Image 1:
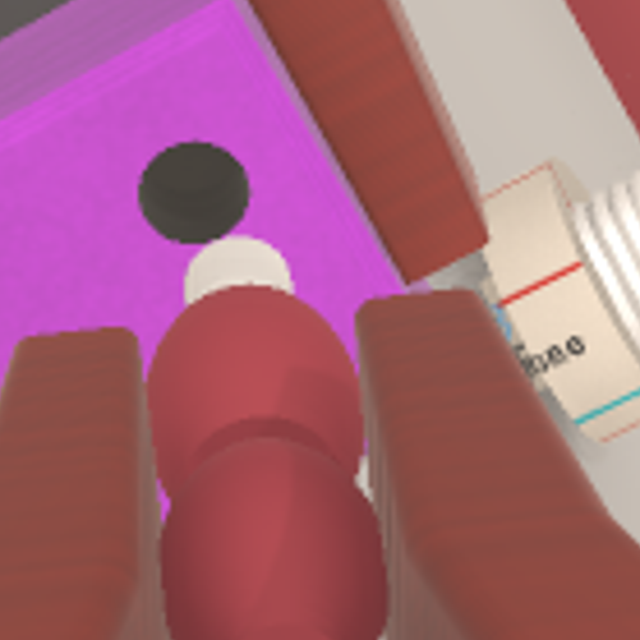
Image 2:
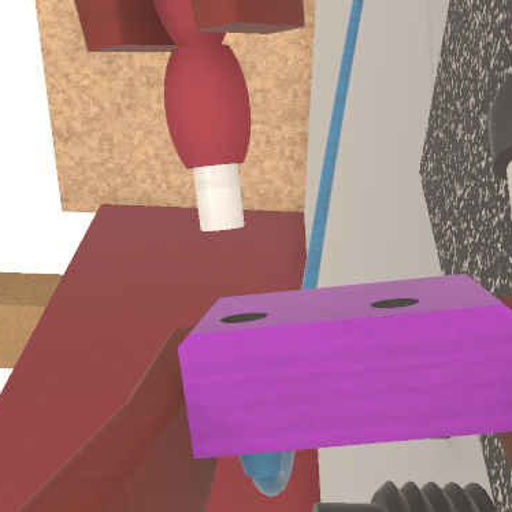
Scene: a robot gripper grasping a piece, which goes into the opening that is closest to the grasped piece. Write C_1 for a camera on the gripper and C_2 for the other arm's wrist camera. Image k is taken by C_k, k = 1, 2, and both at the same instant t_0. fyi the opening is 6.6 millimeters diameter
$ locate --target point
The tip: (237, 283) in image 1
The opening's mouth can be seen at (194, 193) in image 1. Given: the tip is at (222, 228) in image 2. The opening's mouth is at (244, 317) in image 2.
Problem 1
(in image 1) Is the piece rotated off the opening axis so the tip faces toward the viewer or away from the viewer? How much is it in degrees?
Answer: 0°
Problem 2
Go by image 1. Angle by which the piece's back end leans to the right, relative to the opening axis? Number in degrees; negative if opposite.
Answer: 0
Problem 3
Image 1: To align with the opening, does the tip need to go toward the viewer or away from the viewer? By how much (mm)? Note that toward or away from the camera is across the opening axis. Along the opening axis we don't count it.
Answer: 0.5 mm toward
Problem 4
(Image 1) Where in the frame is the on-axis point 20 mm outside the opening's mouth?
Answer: (208, 343)
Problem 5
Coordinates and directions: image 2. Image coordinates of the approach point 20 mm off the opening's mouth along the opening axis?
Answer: (224, 165)
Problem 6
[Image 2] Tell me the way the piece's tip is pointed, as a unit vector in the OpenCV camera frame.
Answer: [0.10, 0.97, 0.23]
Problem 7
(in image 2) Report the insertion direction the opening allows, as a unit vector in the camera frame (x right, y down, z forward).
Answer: [0.10, 0.97, 0.24]
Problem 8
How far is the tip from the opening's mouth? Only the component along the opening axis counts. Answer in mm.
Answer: 11.9 mm
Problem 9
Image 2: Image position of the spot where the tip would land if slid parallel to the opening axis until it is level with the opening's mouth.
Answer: (234, 317)
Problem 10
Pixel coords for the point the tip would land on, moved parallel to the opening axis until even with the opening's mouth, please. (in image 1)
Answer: (226, 197)
